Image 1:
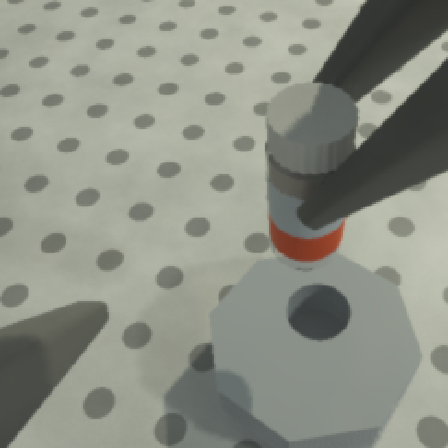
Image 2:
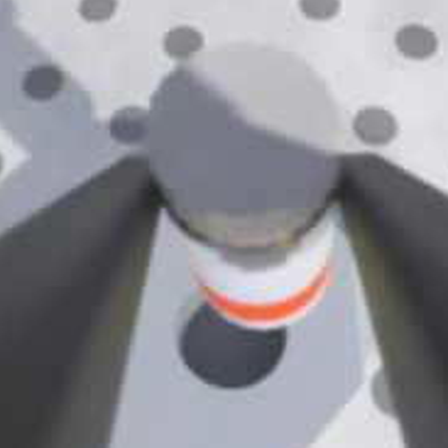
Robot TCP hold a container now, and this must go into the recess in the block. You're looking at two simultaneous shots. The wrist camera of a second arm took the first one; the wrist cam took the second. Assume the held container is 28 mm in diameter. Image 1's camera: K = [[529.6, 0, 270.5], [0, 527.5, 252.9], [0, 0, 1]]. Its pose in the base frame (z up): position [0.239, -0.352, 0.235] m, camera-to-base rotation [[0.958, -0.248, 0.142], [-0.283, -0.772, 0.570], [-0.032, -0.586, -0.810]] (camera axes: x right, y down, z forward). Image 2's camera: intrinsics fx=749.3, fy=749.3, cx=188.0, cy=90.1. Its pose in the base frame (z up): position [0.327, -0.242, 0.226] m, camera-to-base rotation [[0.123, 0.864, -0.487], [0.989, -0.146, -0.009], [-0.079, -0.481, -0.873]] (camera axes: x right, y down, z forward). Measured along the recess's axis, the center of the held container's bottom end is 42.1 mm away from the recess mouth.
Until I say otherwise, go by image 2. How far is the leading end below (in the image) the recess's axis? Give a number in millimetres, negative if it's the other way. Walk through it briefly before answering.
Leading end at x=261, y=263, recess at x=230, y=329
Gap along the axis ≈ 42.1 mm
Pushed straight in, it lands at x=260, y=308
Its miss has a component of 20.7 px toward the top of the picture
Scale that way ≈ 3.93 px/mm
Offset = 20.7 / 3.93 = 5.3 mm
=> -5.3

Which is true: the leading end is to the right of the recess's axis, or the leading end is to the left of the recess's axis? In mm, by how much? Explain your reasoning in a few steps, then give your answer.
Leading end at x=261, y=263, recess at x=230, y=329
Gap along the axis ≈ 42.1 mm
Pushed straight in, it lands at x=260, y=308
Its miss has a component of 30.5 px to the right
Scale that way ≈ 3.85 px/mm
Offset = 30.5 / 3.85 = 7.9 mm
=> Right, 7.9 mm

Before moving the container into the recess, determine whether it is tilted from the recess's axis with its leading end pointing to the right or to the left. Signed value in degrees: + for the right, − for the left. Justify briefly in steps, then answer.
Leading end at x=261, y=263
50 mm back along its center line: x=247, y=173
If it were straight, that would be at x=263, y=172
The difference has a component of 16.3 px to the left
At about 6.49 px/mm, that's 16.3 / 6.49 = 2.5 mm
Its upper end leans asin(2.5 / 50) = 3° that way, so its leading end points to the right
=> 3
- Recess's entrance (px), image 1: x=318, y=311
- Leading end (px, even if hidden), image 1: x=305, y=243
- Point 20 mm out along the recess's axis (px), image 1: x=320, y=287
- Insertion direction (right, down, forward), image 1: [0.03, 0.59, 0.81]
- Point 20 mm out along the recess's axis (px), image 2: x=228, y=312
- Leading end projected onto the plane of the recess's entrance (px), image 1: x=303, y=298

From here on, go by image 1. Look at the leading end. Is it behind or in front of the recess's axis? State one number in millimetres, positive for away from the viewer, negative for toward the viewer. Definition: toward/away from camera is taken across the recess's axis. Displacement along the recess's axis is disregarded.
6.3

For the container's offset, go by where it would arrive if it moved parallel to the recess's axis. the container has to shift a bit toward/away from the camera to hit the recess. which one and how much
toward, 6.3 mm
